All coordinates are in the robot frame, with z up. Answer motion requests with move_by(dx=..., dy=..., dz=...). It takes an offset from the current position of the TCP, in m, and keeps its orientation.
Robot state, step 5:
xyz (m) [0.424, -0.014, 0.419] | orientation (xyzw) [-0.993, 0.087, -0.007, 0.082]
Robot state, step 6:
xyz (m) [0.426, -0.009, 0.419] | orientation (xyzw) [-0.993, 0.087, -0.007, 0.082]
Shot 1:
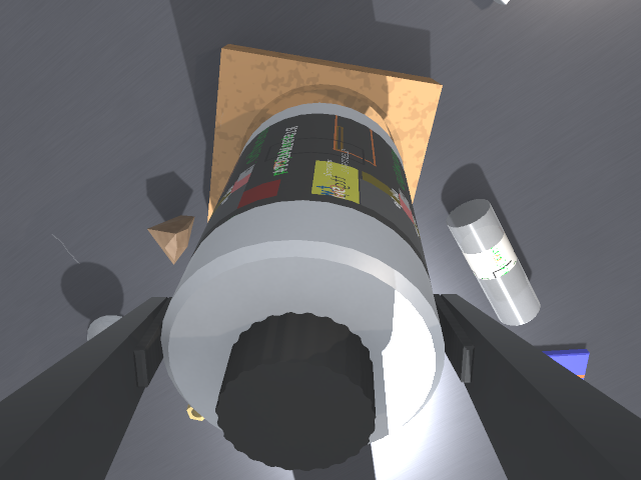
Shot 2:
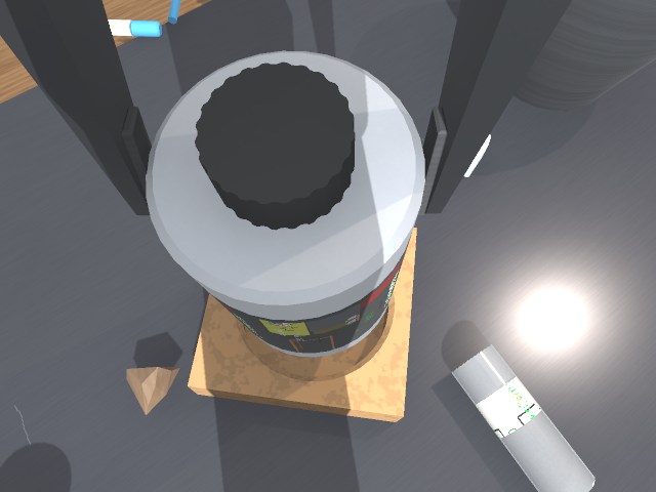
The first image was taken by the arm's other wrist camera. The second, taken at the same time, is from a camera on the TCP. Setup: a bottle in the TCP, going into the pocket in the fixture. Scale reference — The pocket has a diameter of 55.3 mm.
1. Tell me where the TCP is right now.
[0.426, -0.009, 0.419]
